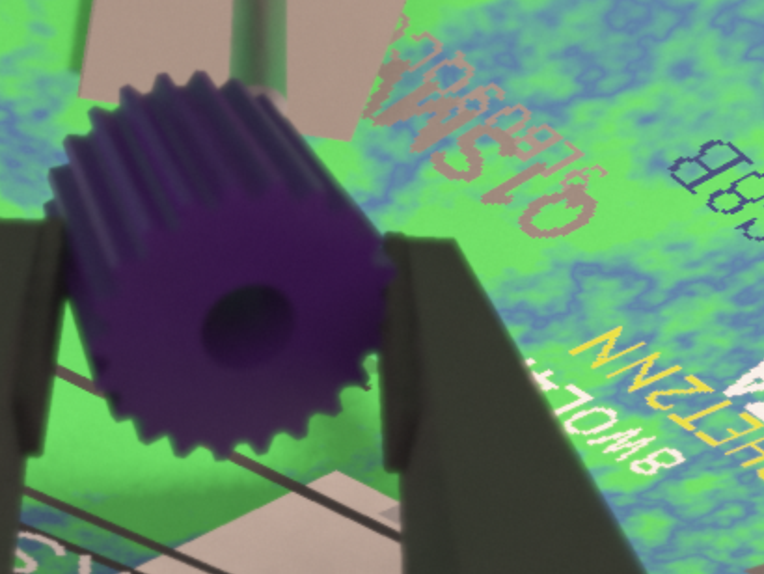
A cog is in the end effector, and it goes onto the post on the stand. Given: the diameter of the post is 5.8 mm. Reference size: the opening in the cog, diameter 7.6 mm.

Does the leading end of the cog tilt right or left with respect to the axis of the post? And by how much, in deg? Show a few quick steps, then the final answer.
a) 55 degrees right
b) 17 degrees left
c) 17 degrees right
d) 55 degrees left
Leading end at (177, 195)
20 mm back along its center line: (239, 311)
If it were straight, that would be at (161, 385)
The difference has a component of 74.2 px right
At about 12.67 px/mm, that's 74.2 / 12.67 = 5.9 mm
Its tail end leans asin(5.9 / 20) = 17° that way, so its leading end points left
Answer: b

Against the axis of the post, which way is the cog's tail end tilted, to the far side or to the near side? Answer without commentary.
Near side

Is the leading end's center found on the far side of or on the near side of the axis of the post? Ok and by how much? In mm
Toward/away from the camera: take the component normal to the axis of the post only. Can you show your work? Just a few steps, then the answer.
Leading end at (177, 195), post at (257, 106)
Gap along the axis ≈ 11.0 mm
Pushed straight on, it lands at (184, 109)
Its miss has a component of 6.8 px to the far side
Scale that way ≈ 7.15 px/mm
Offset = 6.8 / 7.15 = 1.0 mm
Answer: Far side, 1.0 mm

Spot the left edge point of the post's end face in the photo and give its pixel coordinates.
(227, 104)

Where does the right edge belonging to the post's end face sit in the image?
(287, 108)
